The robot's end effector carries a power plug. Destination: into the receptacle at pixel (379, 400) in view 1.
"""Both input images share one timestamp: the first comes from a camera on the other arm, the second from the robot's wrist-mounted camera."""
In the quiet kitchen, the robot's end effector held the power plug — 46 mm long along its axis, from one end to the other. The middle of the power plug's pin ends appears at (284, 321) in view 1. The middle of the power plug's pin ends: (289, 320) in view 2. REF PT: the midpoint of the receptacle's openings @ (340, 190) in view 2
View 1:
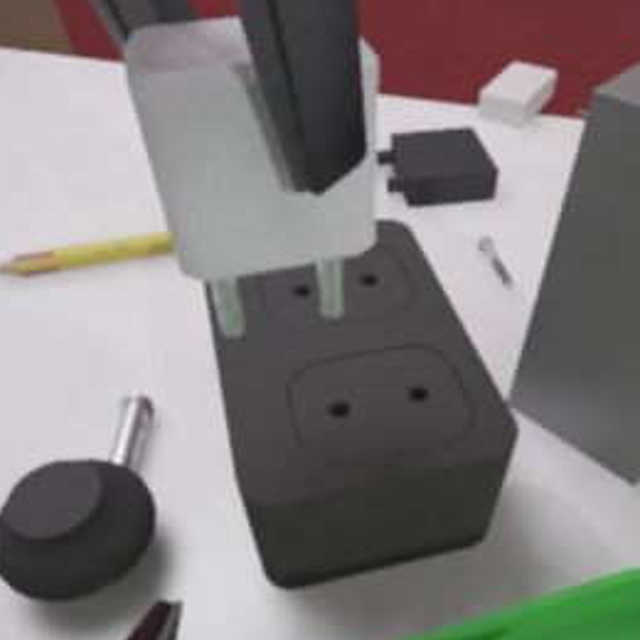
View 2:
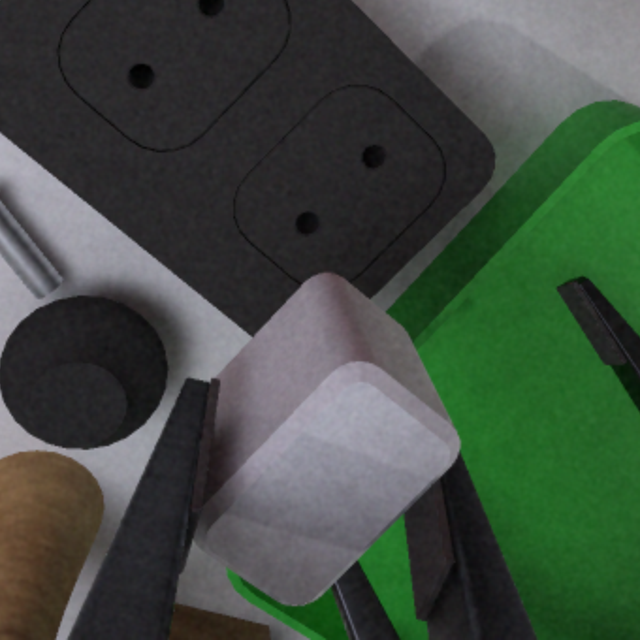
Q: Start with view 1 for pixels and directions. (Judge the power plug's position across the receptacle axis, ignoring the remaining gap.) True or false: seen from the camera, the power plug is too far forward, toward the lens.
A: True

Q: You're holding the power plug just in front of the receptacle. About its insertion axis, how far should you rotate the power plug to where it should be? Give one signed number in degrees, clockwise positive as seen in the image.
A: +1.9°

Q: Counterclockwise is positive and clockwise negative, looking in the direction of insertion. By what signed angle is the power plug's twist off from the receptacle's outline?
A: +1.9°

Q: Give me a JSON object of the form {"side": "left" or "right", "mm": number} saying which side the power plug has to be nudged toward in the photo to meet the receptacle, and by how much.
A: {"side": "right", "mm": 18.9}

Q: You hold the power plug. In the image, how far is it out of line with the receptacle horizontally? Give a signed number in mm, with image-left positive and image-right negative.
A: +18.9 mm

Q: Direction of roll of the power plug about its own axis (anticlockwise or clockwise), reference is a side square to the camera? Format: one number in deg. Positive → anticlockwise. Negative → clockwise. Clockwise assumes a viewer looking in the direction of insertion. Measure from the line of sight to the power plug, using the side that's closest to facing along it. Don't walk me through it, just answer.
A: 7.0

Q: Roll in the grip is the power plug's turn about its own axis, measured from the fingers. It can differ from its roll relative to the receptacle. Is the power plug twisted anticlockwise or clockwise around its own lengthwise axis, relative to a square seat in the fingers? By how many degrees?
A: clockwise, 27.7°

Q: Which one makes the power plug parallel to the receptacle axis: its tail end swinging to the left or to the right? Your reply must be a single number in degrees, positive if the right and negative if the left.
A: 0.0
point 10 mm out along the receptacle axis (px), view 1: (379, 369)
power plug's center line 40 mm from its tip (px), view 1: (253, 90)
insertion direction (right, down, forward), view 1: [0.00, 0.60, 0.80]
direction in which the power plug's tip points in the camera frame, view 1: [0.01, 0.63, 0.78]
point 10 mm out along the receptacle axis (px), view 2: (350, 208)
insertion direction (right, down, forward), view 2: [-0.13, -0.27, 0.96]
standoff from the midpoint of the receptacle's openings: 27.4 mm
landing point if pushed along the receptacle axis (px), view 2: (273, 256)
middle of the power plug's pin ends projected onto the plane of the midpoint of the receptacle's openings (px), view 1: (297, 415)
